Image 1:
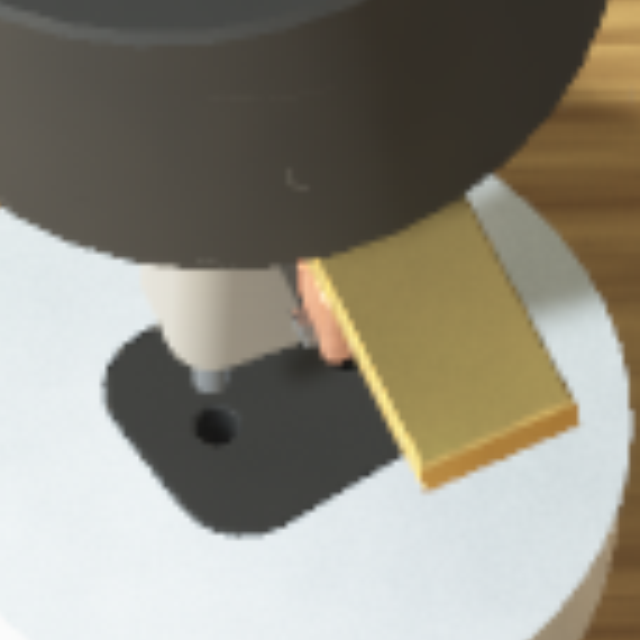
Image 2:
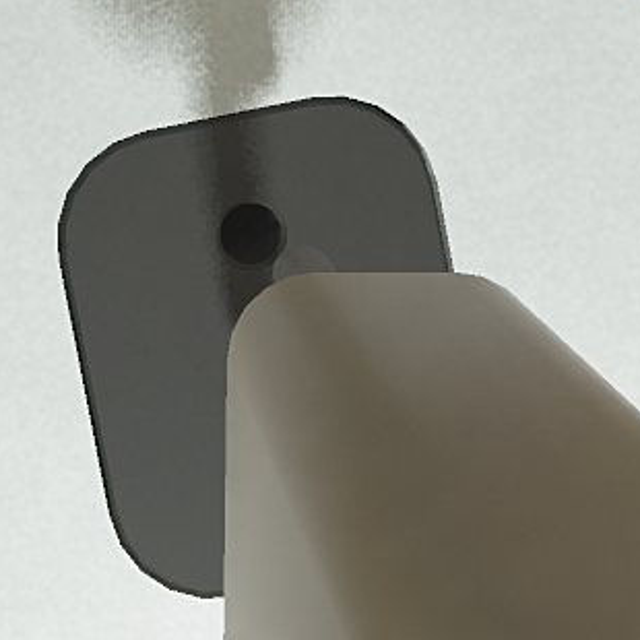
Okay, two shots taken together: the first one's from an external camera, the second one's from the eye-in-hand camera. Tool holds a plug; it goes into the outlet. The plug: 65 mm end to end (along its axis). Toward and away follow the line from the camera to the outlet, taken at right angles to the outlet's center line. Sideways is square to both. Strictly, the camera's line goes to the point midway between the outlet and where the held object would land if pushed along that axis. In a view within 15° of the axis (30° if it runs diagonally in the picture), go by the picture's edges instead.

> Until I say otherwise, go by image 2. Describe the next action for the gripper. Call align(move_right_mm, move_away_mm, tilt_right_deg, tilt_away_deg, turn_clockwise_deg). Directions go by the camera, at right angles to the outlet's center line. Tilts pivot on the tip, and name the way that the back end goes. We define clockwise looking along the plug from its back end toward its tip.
align(0.0, 0.0, 0, 0, -12)
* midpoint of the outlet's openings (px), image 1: (282, 387)
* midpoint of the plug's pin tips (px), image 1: (284, 354)
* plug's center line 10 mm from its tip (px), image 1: (287, 311)
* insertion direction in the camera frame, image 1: [0.02, 0.55, 0.84]
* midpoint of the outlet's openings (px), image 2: (273, 348)
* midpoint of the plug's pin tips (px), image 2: (298, 397)
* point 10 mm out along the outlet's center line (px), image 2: (305, 411)
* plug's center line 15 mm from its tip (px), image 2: (360, 519)
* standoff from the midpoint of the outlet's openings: 0.0078 m
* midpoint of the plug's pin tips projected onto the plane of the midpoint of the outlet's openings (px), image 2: (273, 348)
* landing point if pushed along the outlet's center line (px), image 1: (281, 387)
